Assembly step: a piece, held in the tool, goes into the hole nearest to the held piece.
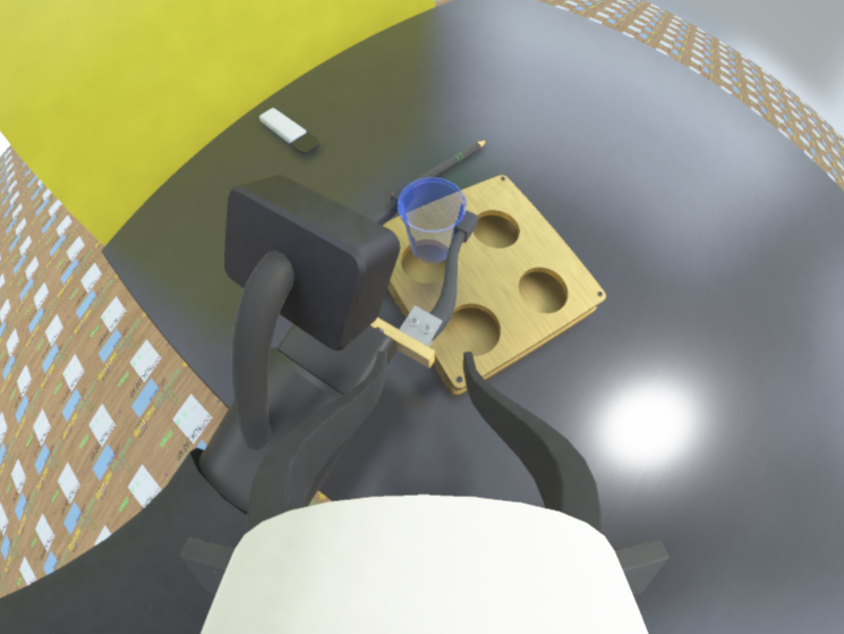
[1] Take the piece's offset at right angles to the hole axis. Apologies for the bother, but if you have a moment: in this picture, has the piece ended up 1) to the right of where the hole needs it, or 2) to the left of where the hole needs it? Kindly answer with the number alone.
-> 1
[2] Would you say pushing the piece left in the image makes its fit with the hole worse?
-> No
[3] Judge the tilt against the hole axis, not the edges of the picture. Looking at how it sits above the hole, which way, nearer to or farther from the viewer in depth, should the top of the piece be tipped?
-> Away from the viewer
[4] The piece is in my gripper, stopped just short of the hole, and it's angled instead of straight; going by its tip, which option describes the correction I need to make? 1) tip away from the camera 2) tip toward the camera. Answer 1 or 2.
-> 2
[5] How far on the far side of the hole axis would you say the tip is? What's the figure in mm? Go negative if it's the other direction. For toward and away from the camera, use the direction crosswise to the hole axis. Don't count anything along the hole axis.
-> 1
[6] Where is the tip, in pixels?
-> (432, 244)
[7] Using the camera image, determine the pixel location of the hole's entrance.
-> (427, 260)
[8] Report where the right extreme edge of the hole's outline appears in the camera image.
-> (453, 261)
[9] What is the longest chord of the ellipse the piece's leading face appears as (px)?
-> 43
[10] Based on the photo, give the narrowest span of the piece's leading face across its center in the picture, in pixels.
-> 37
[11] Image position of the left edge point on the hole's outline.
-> (401, 260)
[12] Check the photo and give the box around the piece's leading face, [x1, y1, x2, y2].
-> [410, 226, 453, 263]
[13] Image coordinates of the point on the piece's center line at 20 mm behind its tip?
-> (432, 229)
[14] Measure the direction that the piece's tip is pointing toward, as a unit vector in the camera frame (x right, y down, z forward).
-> [0.00, 0.33, 0.94]
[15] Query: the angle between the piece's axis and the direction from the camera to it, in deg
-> 30
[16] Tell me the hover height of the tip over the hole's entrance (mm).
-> 20
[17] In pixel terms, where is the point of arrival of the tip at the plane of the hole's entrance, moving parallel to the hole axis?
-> (431, 259)
